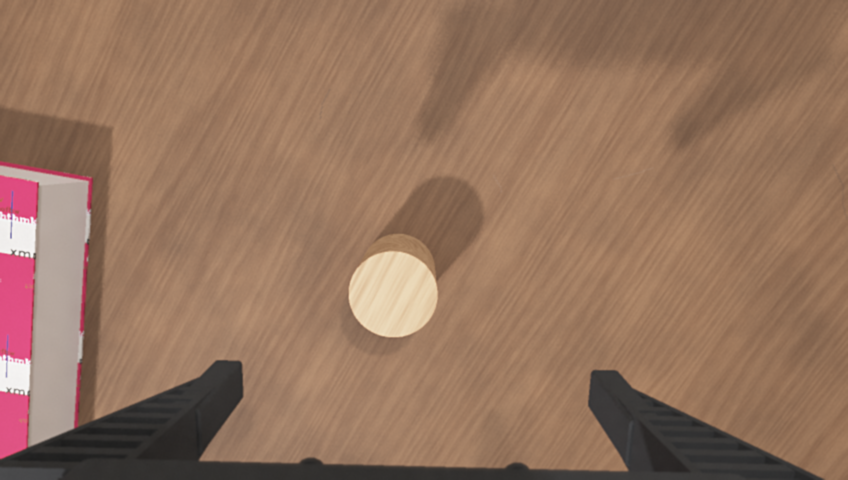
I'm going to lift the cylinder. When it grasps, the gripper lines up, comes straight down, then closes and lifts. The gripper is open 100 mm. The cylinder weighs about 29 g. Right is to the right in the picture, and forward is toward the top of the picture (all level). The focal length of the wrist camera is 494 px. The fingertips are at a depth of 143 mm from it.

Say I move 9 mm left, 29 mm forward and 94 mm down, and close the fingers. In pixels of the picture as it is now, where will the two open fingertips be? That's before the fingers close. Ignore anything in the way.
(291, 229) and (505, 235)

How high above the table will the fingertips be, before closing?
18 mm

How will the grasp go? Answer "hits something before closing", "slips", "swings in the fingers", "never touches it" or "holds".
slips

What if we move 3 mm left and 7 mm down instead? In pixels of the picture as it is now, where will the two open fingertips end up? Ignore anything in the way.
(241, 368) and (569, 377)
